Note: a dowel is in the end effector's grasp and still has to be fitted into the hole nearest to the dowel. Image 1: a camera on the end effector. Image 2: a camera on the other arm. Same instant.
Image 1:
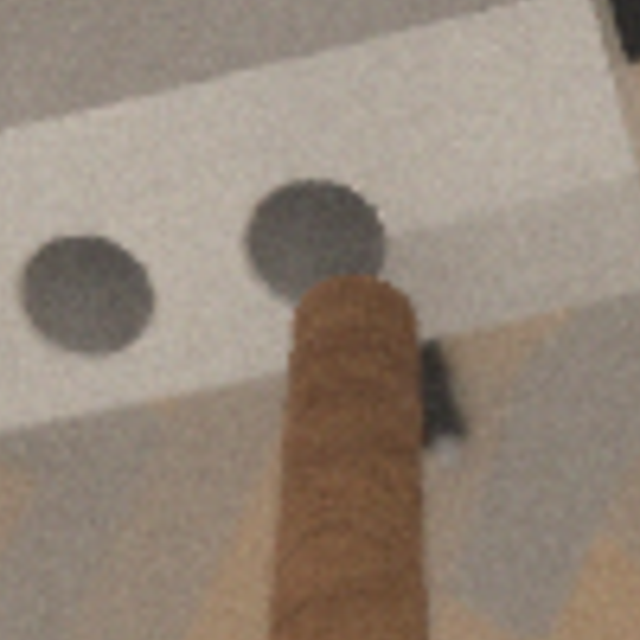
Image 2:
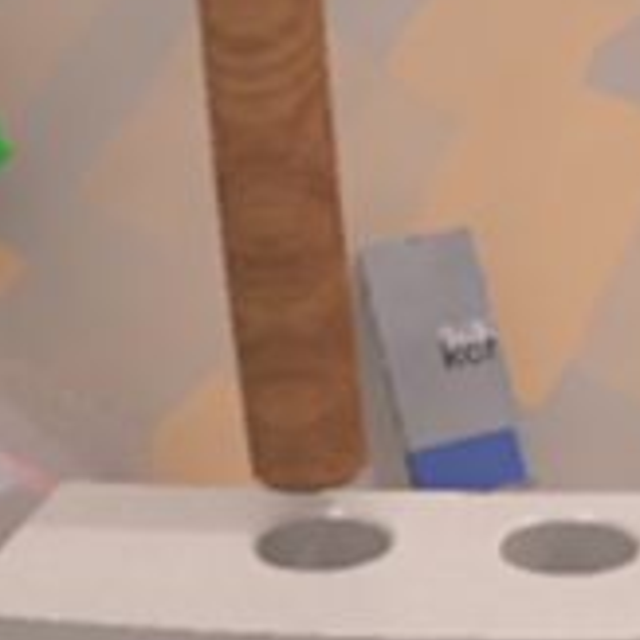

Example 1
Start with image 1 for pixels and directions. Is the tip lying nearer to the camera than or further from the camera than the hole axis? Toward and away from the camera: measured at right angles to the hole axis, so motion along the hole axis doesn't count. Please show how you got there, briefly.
Image 1: tip at (355, 324), hole at (316, 246)
Image 2: tip at (311, 476), hole at (322, 539)
Let g be the gap along the axis, d the offset away from image 1's camera, and s the offset to the right in image 1
s ≈ 3.4 mm
In image 1 it looks 4.3 mm out along the axis: 0.45 g + 0.89 d - 0.02 s = 4.3
In image 2 it looks 4.4 mm out along the axis: 0.91 g + 0.33 d + 0.26 s = 4.4
Solving: g = 2.6 mm, d = 3.6 mm
Answer: further

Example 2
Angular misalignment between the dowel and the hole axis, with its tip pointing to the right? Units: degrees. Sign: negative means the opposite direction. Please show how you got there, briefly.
Tip at (355, 324)
30 mm back along its center line: (349, 592)
If it were straight, that would be at (307, 591)
The difference has a component of 40.7 px to the right
At about 19.15 px/mm, that's 40.7 / 19.15 = 2.1 mm
Its tail end leans asin(2.1 / 30) = 4° that way, so its tip points to the left
Answer: -4
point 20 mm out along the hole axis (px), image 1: (281, 401)
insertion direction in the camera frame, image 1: [0.08, -0.31, 0.95]
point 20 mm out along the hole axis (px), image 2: (305, 242)
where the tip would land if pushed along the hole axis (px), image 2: (314, 510)
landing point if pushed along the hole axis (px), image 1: (358, 305)

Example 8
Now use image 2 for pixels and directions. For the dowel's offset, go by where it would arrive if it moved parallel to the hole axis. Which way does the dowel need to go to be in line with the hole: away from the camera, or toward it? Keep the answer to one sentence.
It needs to go toward the camera.

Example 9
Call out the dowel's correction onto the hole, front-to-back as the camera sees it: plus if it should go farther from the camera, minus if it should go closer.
-5.0 mm
